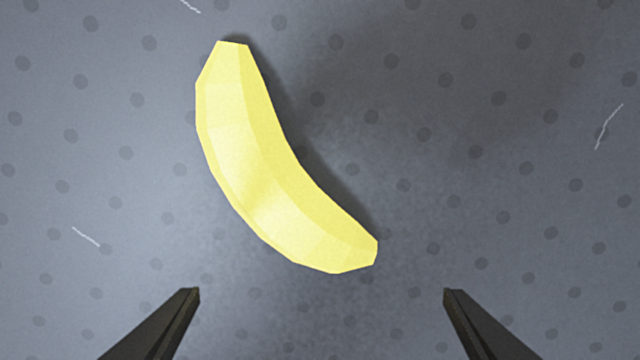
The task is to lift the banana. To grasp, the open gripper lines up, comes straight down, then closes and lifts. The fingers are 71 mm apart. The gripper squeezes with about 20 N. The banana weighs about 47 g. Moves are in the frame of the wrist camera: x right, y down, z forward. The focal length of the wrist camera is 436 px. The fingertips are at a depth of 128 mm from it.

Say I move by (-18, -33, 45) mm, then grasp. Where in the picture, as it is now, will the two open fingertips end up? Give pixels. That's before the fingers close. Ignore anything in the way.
(185, 182) and (365, 183)

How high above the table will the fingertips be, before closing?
9 mm

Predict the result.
It's held firmly, and lifts cleanly.

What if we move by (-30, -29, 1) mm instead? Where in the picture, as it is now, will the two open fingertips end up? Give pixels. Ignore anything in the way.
(97, 193) and (338, 194)
